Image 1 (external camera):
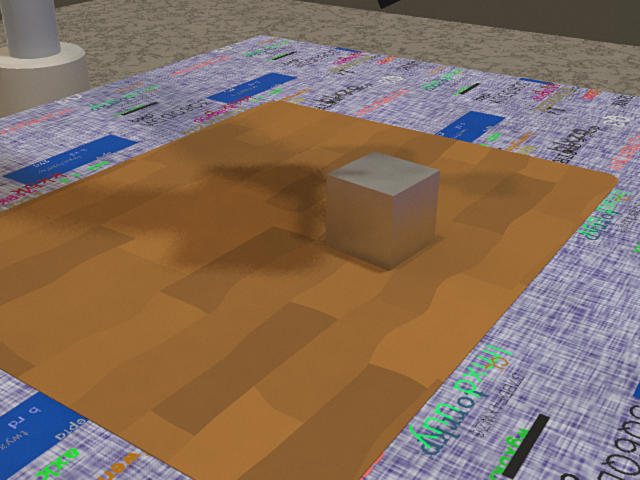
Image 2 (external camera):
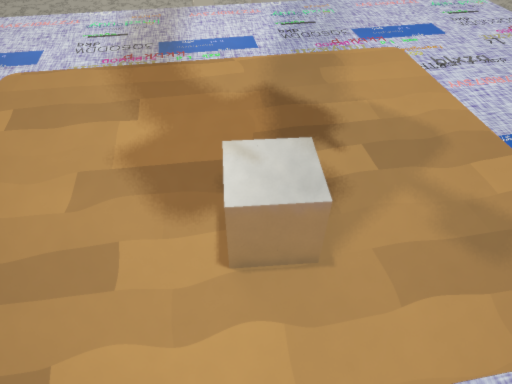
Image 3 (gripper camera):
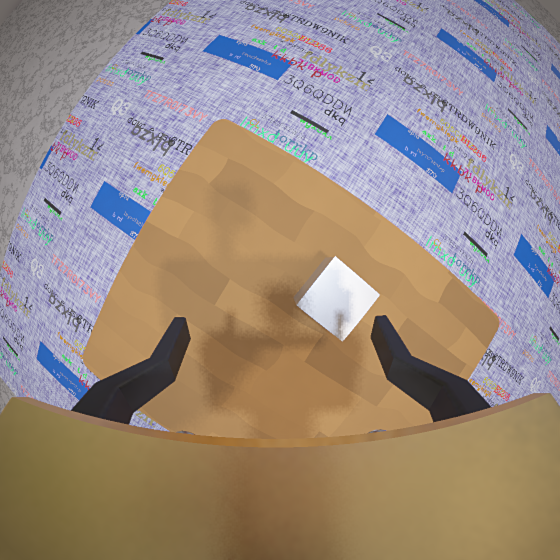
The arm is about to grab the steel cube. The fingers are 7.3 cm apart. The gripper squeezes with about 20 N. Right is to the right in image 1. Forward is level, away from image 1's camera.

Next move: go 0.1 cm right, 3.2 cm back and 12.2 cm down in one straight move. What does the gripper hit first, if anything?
The steel cube
